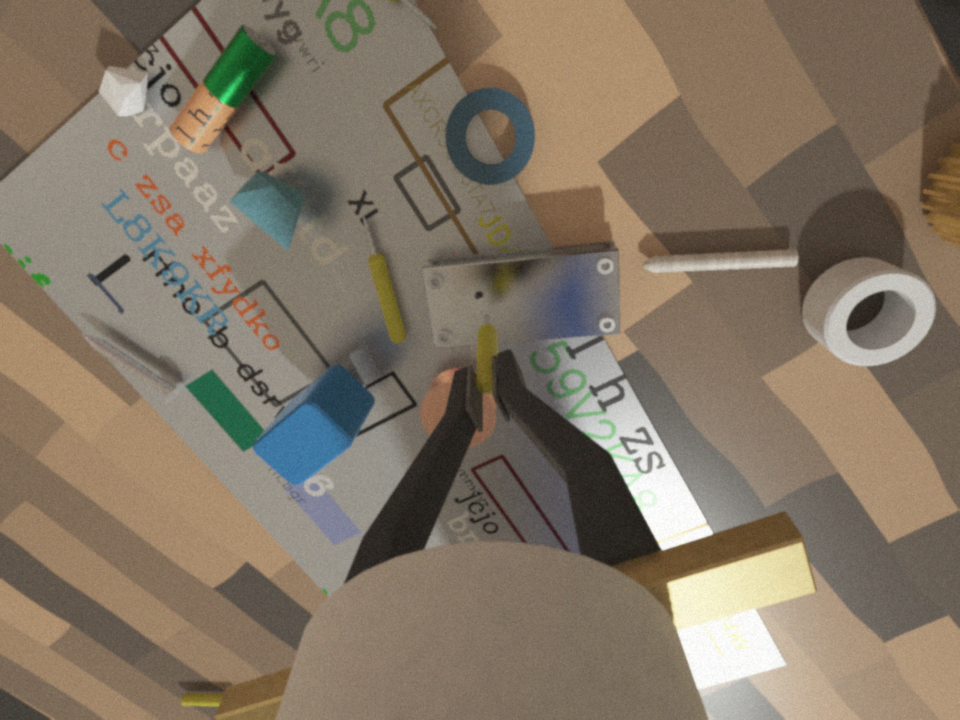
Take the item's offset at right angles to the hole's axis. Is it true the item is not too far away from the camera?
No
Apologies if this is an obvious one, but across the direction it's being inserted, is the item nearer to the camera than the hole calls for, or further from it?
further
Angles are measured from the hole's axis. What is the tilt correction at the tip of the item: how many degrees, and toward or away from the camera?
1.8° away from the camera
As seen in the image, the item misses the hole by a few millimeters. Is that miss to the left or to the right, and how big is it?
To the right, 5.3 mm
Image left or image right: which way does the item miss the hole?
Image right
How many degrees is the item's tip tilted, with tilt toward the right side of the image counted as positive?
-6.1°
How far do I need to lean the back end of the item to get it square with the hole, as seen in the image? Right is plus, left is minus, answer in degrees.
-6.1°
